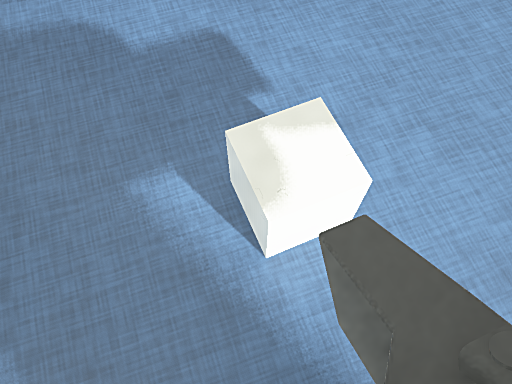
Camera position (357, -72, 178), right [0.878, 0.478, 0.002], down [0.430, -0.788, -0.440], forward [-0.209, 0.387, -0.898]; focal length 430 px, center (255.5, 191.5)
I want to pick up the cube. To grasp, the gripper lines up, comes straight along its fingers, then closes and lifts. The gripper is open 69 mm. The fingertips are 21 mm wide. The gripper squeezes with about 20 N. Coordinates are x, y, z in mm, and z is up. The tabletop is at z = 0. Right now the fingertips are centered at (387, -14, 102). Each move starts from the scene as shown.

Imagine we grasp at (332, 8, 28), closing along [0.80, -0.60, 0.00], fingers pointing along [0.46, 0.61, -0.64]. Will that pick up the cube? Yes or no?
Yes

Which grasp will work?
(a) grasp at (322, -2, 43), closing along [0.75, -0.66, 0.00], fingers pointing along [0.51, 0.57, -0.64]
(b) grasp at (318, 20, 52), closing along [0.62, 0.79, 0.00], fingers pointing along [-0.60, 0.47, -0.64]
(a)

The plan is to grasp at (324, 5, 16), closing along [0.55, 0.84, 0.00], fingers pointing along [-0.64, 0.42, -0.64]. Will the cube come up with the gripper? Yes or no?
Yes

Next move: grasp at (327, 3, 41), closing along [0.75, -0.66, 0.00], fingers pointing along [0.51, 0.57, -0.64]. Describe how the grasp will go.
It's held firmly, and lifts cleanly.

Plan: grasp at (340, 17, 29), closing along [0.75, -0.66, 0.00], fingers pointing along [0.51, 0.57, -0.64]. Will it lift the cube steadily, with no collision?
Yes

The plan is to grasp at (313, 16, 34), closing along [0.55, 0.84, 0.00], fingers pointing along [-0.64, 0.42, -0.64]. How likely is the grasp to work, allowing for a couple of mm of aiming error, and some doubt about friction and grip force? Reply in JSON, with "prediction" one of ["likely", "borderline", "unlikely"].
{"prediction": "likely"}
